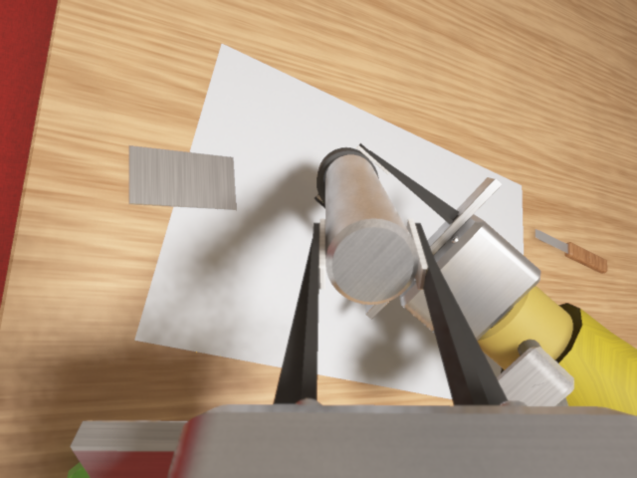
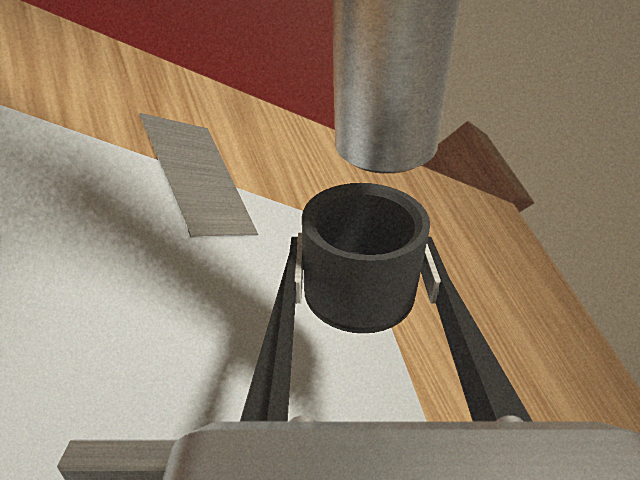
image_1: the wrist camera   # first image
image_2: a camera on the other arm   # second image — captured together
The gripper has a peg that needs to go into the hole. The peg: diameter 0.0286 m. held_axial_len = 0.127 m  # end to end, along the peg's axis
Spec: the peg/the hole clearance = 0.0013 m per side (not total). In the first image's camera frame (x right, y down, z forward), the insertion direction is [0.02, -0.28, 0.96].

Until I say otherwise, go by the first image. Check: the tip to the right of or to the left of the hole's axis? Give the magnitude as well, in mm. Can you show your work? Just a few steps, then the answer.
Tip at (350, 179), hole at (347, 183)
Gap along the axis ≈ 21.6 mm
Pushed straight in, it lands at (348, 174)
Its miss has a component of 0.5 px right
Scale that way ≈ 1.59 px/mm
Offset = 0.5 / 1.59 = 0.3 mm
Answer: right, 0.3 mm
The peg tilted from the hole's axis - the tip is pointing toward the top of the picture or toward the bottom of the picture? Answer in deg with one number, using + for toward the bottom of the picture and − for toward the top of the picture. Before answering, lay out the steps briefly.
Tip at (350, 179)
50 mm back along its center line: (355, 201)
If it were straight, that would be at (355, 194)
The difference has a component of 6.3 px toward the bottom of the picture
At about 2.1 px/mm, that's 6.3 / 2.1 = 3.0 mm
Its rear end leans asin(3.0 / 50) = 3° that way, so its tip points toward the top of the picture
Answer: -3
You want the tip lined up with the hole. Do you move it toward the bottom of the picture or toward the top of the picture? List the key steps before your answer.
Tip at (350, 179), hole at (347, 183)
Gap along the axis ≈ 21.6 mm
Pushed straight in, it lands at (348, 174)
Its miss has a component of 9.0 px toward the top of the picture
Scale that way ≈ 1.58 px/mm
Offset = 9.0 / 1.58 = 5.7 mm
Answer: down
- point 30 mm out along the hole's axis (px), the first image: (350, 191)
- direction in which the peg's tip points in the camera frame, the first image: [0.02, -0.34, 0.94]
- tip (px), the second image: (385, 149)
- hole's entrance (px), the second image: (365, 217)
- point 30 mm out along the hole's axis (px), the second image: (372, 127)
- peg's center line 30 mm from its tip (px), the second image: (392, 39)
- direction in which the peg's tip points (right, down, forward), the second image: [0.04, 0.74, 0.67]
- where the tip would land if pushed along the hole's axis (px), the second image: (378, 210)
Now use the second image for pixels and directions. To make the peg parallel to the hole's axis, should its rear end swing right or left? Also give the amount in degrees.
right, 2°
